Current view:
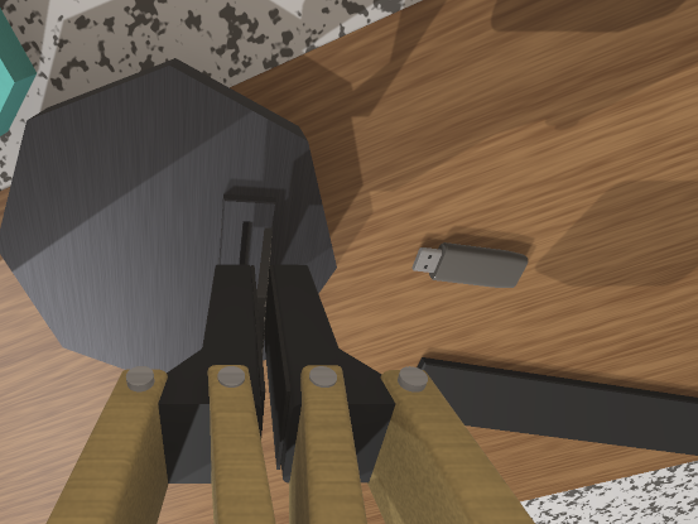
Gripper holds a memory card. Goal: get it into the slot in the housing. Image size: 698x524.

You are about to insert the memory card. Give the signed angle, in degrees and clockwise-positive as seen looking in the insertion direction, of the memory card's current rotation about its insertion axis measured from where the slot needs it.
-4°
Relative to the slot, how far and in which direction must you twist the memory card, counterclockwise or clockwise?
Twist it 4° clockwise.
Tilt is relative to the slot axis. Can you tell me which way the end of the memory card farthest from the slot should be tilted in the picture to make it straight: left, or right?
Right
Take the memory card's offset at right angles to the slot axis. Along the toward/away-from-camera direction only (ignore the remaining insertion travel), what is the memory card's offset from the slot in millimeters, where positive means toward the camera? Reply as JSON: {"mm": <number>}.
{"mm": -1.0}
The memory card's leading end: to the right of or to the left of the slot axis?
Right
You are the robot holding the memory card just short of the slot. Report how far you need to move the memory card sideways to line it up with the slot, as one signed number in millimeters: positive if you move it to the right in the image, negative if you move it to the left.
-6.0 mm
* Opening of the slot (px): (244, 262)
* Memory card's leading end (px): (266, 266)
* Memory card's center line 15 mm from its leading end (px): (263, 296)
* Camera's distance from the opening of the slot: 13.7 cm
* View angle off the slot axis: 27°
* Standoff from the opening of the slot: 2.2 mm
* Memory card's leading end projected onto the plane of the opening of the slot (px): (265, 262)
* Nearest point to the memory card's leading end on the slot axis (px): (244, 265)
